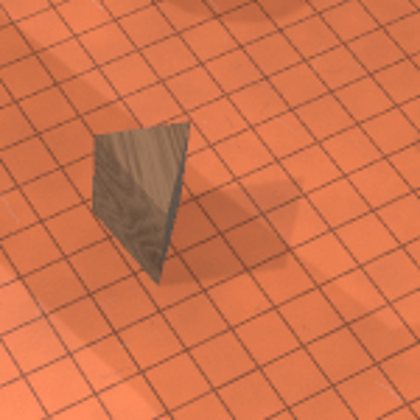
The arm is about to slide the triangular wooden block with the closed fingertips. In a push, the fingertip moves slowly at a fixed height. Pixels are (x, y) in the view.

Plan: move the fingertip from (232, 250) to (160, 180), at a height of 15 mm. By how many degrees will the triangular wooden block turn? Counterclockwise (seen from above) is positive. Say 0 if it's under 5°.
26
